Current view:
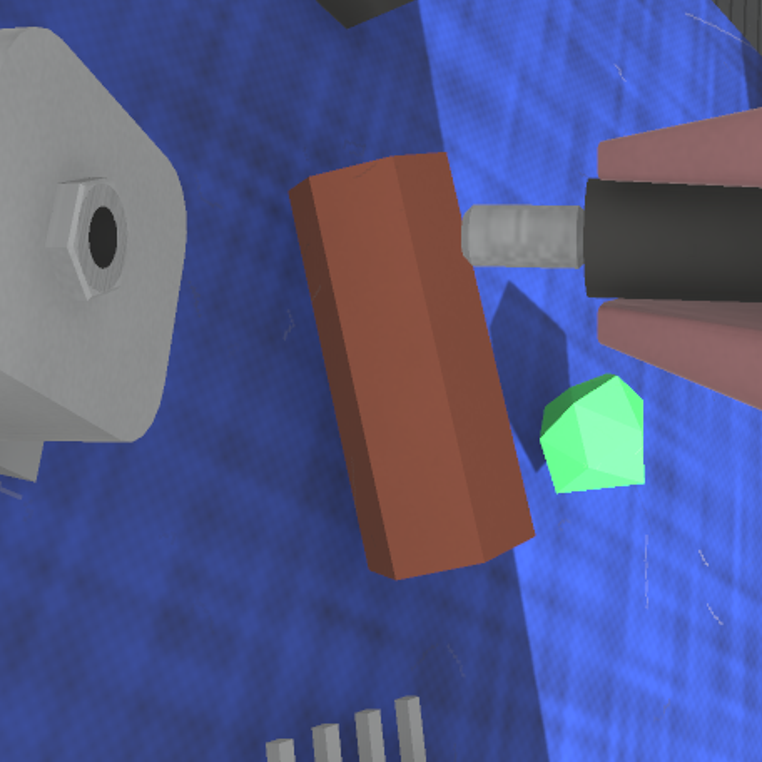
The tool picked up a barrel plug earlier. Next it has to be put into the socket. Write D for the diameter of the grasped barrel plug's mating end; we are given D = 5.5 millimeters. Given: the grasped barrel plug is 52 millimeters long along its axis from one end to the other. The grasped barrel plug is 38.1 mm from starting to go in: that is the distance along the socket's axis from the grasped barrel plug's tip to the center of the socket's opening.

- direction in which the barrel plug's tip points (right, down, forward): [-0.98, 0.00, 0.21]
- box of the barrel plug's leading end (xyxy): [461, 213, 468, 256]
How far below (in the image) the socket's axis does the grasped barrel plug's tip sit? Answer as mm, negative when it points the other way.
0.7
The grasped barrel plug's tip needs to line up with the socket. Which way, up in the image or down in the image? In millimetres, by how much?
0.7 mm up
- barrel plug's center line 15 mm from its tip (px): (635, 238)
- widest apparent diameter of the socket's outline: 63 px
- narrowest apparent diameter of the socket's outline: 29 px
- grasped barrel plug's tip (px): (464, 234)
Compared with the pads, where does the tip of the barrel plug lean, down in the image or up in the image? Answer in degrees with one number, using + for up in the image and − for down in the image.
0.0
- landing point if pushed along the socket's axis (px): (74, 244)
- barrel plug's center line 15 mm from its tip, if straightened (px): (634, 230)
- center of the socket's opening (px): (103, 237)
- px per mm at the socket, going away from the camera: 4.6
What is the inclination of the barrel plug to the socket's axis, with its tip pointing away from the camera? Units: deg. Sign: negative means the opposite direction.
-0.3
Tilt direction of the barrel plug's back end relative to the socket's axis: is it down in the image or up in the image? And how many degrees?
2.5 degrees down
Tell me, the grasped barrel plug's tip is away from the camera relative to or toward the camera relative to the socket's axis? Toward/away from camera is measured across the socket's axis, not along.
toward
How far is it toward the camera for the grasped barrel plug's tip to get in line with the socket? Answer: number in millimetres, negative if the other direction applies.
-5.9
